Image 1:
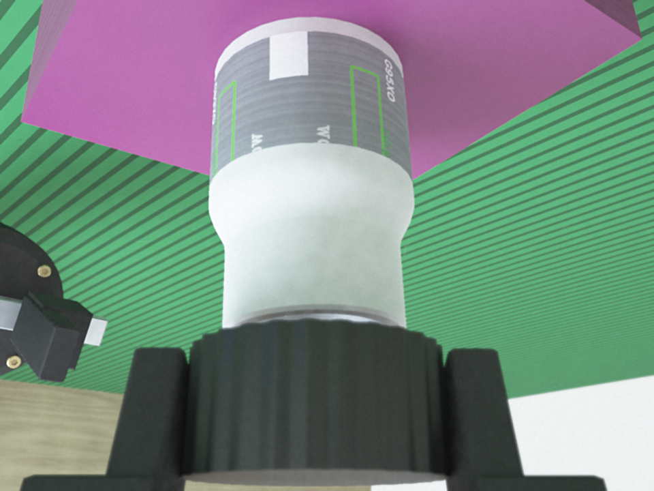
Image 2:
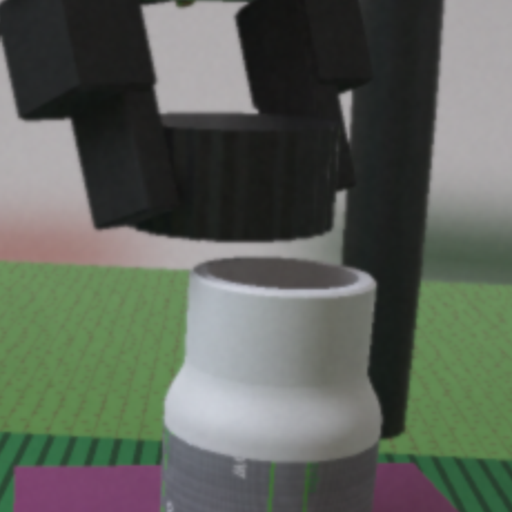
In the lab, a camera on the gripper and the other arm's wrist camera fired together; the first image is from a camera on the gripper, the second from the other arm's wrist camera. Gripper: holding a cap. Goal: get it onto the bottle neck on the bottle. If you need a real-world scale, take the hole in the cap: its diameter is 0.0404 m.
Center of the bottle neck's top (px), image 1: [314, 335]
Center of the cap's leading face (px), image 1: [316, 354]
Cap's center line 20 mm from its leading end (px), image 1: [316, 467]
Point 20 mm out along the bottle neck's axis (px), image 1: [316, 431]
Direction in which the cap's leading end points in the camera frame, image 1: [0.00, -0.92, 0.39]
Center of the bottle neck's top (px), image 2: [282, 273]
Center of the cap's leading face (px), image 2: [227, 223]
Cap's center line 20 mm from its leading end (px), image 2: [231, 130]
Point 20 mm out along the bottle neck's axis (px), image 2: [289, 177]
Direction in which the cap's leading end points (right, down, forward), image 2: [-0.02, 0.94, 0.33]
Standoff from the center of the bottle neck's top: 8.2 mm
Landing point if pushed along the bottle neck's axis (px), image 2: [225, 259]
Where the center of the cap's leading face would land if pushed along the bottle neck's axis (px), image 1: [315, 311]
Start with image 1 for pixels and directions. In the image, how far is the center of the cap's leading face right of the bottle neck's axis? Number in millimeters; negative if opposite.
0.3
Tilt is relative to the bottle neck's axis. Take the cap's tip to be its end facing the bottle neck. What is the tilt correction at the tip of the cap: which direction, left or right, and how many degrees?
Left, 2°
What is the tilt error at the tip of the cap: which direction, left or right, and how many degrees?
Right, 2°
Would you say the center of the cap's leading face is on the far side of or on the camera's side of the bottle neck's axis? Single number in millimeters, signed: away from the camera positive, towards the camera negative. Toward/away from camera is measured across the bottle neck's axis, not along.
-17.4
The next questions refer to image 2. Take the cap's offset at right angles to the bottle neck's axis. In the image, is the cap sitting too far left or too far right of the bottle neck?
Left
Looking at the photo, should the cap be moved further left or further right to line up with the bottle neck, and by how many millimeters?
Further right, 12.5 mm
